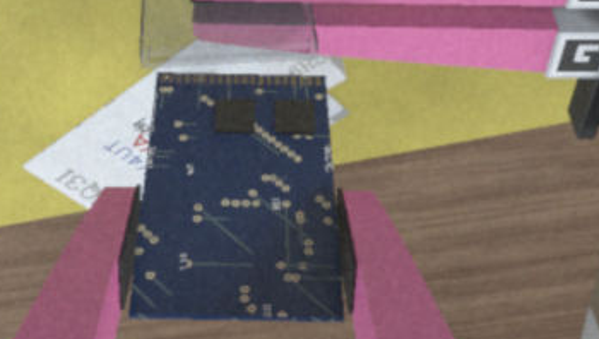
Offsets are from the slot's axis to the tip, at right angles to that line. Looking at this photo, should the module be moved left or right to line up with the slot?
It should be moved left.
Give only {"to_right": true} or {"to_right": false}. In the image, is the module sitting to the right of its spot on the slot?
{"to_right": true}
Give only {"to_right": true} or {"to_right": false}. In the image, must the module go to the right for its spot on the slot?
{"to_right": false}
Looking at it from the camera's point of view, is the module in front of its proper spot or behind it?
front
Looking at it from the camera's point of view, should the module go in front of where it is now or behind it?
behind
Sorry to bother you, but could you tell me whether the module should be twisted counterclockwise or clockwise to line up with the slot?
Counterclockwise
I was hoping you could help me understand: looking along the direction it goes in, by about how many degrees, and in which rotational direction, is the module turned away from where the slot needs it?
2° clockwise
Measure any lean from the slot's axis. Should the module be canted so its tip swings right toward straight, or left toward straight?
Left
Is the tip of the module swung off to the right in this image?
Yes.
